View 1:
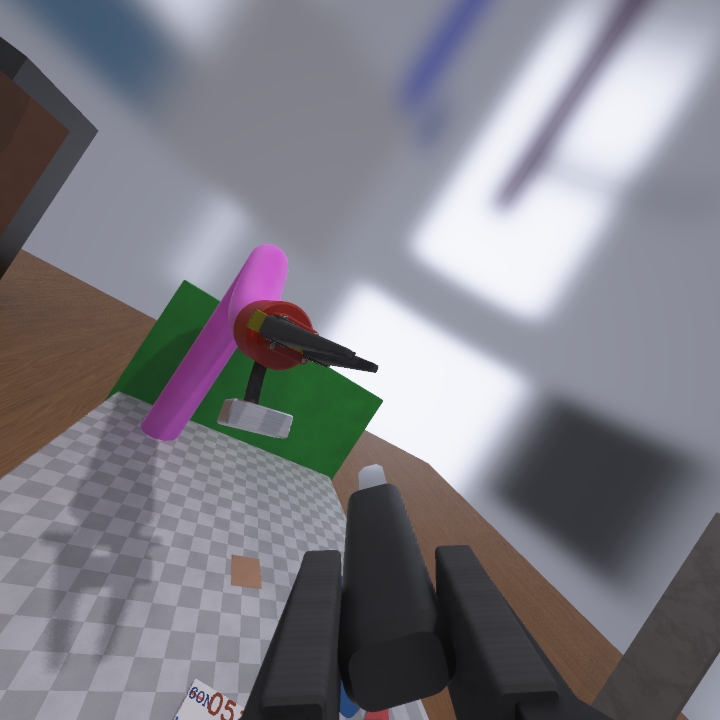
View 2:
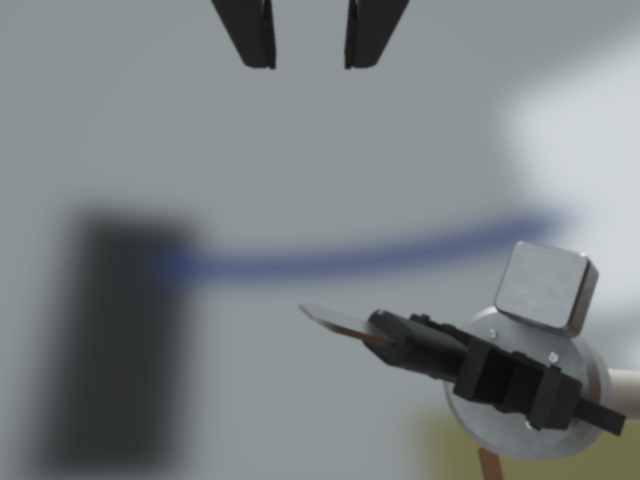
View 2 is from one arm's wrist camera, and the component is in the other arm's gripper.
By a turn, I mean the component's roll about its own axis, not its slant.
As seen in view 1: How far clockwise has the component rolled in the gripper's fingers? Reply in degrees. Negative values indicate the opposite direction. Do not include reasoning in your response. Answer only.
-13
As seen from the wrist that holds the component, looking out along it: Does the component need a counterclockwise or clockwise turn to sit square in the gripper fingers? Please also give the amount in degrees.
Clockwise, 13°
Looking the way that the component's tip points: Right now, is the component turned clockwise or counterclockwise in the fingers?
Counterclockwise
